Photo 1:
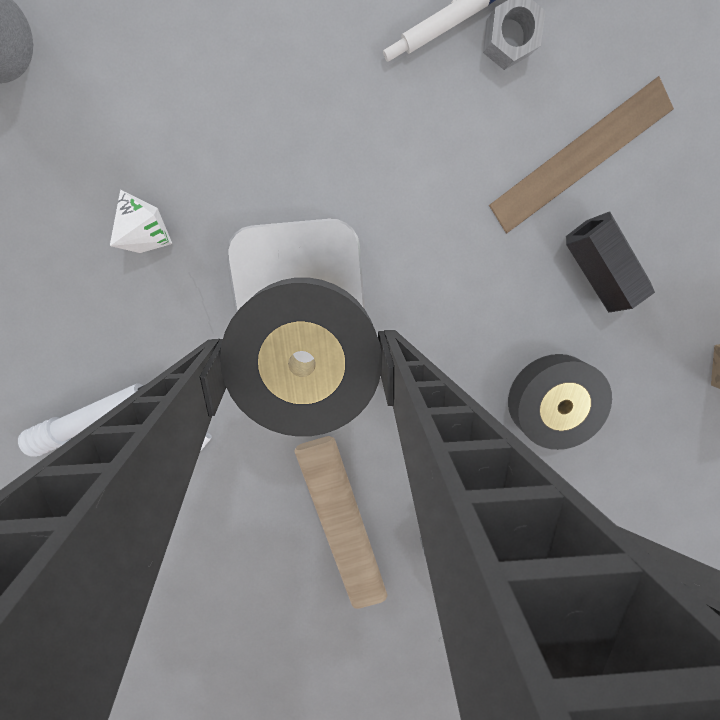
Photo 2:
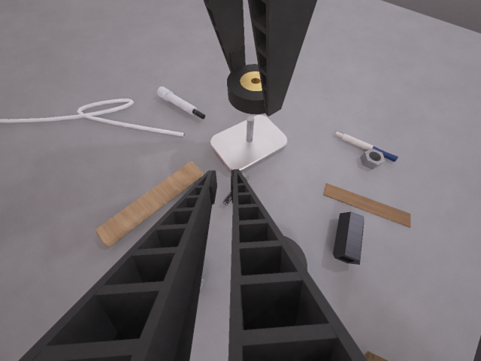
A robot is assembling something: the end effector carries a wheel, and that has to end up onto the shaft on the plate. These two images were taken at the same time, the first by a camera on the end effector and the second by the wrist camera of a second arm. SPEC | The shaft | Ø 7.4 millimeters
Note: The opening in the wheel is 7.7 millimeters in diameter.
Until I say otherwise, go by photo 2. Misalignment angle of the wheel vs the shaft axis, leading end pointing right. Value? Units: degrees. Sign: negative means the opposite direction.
1
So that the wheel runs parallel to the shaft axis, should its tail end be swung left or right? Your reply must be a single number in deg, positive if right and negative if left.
1
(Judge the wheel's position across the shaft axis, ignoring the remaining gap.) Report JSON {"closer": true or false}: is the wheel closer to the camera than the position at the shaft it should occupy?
{"closer": true}
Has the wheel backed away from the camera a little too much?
No
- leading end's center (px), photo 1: (304, 350)
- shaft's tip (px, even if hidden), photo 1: (296, 331)
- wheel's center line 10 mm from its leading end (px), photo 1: (302, 360)
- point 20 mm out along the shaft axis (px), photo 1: (292, 344)
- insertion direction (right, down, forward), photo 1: [-0.05, -0.29, 0.95]
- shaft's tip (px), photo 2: (250, 118)
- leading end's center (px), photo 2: (254, 96)
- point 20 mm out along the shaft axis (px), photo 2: (251, 101)
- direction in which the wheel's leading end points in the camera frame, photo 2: [-0.01, 0.48, 0.88]
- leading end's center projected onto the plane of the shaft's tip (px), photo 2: (253, 121)
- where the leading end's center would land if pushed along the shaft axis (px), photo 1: (309, 330)
